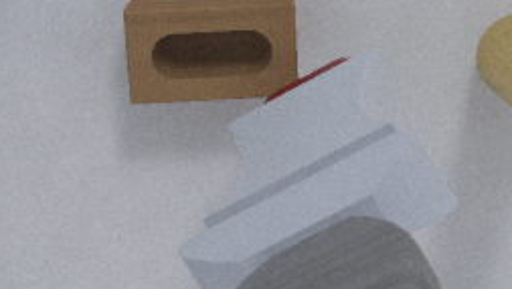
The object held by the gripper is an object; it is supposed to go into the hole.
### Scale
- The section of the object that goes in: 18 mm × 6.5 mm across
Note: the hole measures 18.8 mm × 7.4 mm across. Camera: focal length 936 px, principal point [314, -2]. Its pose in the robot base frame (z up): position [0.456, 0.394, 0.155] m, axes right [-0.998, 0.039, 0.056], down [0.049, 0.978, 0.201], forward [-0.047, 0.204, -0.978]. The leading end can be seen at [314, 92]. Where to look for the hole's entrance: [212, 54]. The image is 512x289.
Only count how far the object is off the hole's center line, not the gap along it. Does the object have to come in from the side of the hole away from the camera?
Yes
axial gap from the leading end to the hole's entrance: 0.6 mm

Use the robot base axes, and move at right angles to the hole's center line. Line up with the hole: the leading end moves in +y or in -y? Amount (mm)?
6.9 mm -y

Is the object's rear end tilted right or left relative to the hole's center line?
left

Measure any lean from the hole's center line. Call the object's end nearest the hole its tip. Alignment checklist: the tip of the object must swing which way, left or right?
left

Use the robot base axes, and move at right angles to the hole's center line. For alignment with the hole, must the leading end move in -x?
no

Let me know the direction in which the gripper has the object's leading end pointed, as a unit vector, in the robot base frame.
[-0.05, -0.03, -1.00]
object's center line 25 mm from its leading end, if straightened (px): [325, 149]

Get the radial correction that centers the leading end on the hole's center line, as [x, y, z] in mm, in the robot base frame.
[15.7, -6.9, 0.0]

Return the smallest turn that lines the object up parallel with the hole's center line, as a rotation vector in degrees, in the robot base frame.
[2, -3, 0]

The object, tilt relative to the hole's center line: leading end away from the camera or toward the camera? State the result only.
toward

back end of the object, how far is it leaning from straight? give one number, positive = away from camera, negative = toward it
+2°
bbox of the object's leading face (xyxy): [265, 58, 363, 126]
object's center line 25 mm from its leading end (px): [315, 154]
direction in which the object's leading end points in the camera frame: [0.00, -0.23, 0.97]

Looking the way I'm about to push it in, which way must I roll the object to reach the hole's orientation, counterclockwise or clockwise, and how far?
Clockwise, 27°.

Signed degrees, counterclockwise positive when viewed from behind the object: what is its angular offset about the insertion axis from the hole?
+27
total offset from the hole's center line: 17.2 mm
